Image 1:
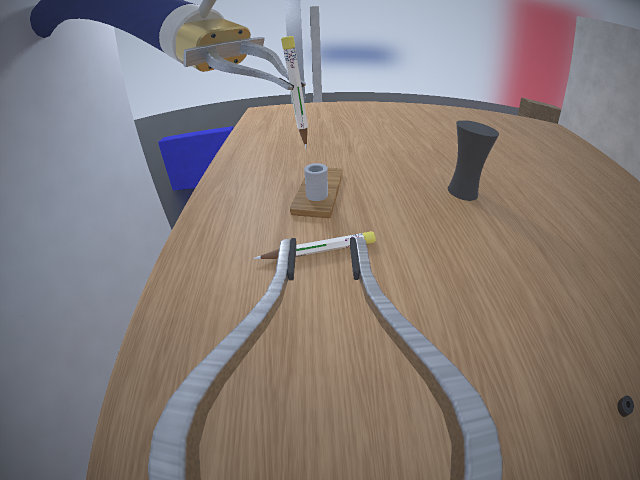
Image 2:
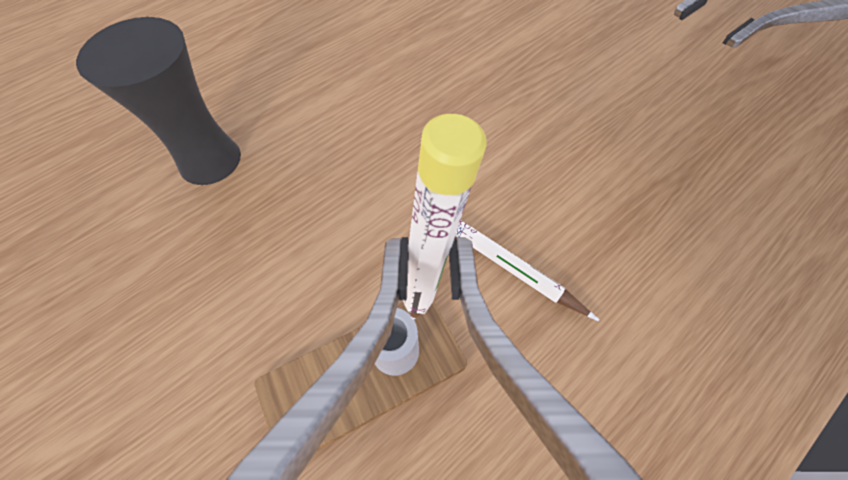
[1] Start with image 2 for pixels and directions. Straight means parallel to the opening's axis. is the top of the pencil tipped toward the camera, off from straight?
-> yes
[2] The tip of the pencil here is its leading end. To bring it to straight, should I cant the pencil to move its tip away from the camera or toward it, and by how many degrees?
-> Tip toward the camera, 4°
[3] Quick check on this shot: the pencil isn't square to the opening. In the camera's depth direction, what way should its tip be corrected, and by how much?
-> Toward the camera, 4°
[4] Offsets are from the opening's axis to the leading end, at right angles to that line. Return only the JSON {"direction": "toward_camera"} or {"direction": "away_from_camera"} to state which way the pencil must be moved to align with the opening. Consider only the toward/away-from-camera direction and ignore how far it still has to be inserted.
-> {"direction": "away_from_camera"}
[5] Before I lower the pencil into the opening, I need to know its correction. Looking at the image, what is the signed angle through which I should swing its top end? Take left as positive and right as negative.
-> 5°
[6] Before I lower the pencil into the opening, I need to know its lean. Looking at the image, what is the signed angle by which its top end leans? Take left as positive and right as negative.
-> -5°
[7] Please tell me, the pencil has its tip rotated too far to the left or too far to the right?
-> Too far to the left.
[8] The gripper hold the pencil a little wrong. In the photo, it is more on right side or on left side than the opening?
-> Right side
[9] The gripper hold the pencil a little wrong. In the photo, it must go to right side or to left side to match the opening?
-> Left side
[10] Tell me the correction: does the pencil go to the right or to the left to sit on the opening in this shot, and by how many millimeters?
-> To the left, 10.5 millimeters
